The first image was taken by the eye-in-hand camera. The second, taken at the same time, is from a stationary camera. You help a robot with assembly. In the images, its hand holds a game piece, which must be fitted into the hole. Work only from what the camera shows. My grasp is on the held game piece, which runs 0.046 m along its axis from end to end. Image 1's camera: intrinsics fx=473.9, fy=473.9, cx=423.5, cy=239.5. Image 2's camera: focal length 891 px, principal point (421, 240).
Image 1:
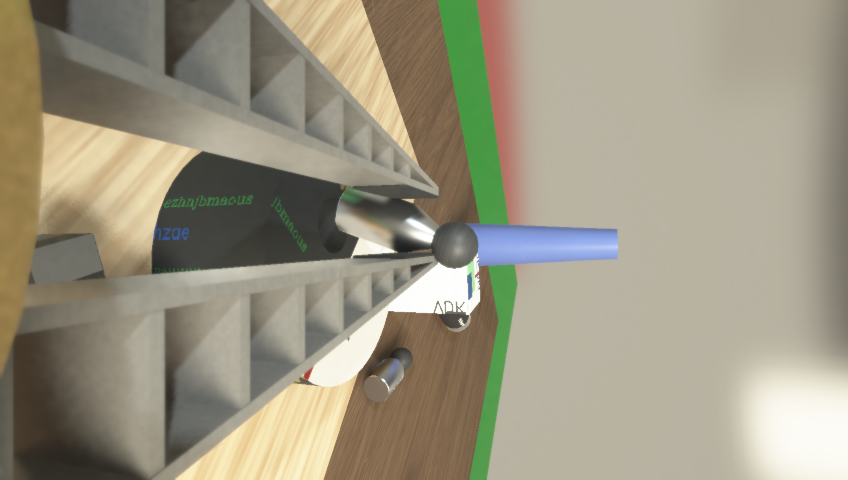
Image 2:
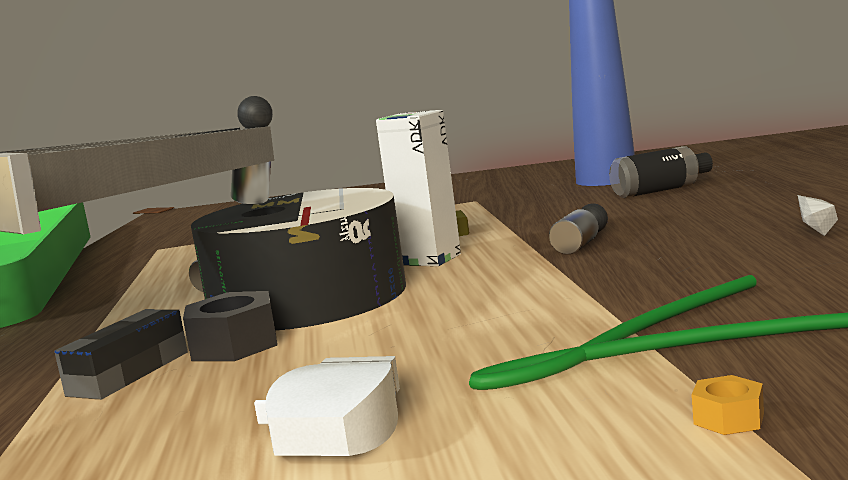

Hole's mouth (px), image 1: (334, 224)
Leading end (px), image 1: (348, 207)
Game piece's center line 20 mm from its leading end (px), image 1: (401, 226)
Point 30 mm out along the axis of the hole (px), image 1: (416, 223)
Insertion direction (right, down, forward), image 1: [-0.94, 0.01, 0.34]
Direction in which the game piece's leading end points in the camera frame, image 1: [-0.90, -0.32, 0.30]
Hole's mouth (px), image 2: (263, 211)
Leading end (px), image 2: (249, 197)
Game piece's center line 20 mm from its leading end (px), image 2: (252, 154)
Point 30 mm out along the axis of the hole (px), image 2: (251, 143)
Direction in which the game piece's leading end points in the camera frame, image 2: [-0.14, 0.90, 0.41]
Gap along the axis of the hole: 7 mm
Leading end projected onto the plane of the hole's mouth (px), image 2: (252, 212)
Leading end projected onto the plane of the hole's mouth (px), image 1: (331, 208)
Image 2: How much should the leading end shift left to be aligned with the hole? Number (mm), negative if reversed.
-5
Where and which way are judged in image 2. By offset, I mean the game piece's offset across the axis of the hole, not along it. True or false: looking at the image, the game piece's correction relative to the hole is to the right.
True
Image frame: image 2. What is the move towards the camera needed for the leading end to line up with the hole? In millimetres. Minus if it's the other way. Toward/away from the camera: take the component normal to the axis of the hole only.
3
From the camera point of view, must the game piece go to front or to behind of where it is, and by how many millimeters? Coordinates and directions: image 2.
To front, 3 mm
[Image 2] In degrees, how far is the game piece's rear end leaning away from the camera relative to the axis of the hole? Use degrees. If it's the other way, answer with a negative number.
-15
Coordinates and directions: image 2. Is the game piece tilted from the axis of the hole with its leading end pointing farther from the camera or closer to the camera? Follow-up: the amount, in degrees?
15° farther
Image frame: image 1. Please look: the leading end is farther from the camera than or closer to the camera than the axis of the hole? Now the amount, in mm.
1 mm closer
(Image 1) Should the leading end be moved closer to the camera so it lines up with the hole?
No
